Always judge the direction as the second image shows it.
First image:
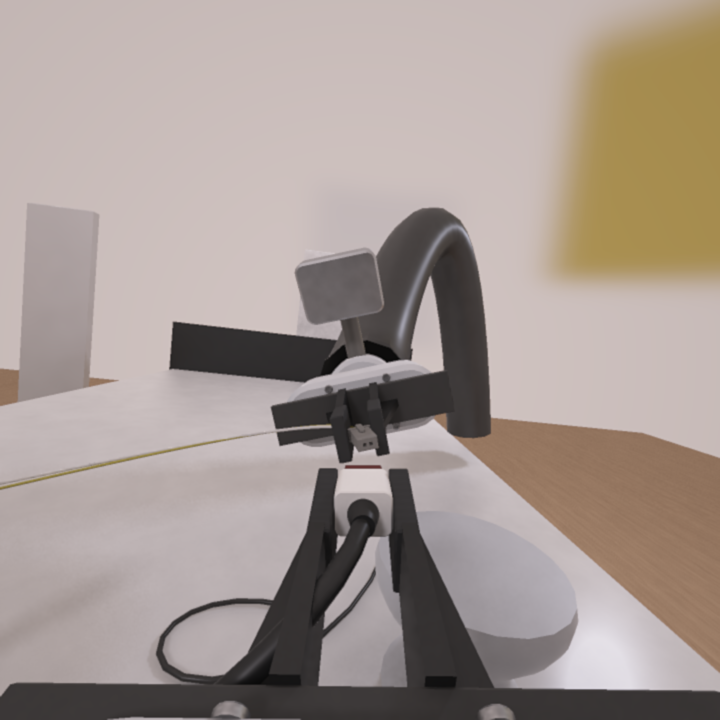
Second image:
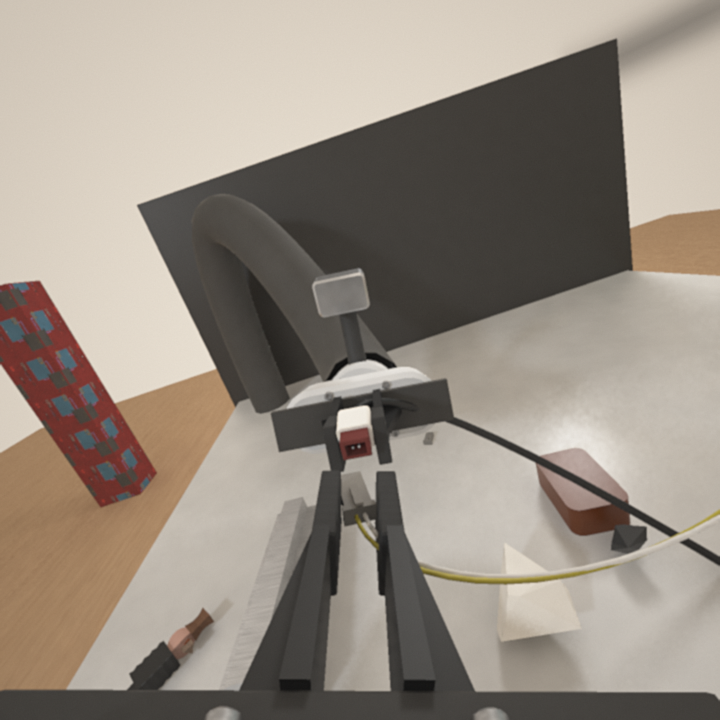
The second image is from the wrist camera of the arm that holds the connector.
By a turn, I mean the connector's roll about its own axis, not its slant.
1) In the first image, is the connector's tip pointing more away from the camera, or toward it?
toward

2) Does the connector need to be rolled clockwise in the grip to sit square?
yes

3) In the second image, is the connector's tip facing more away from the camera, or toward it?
away
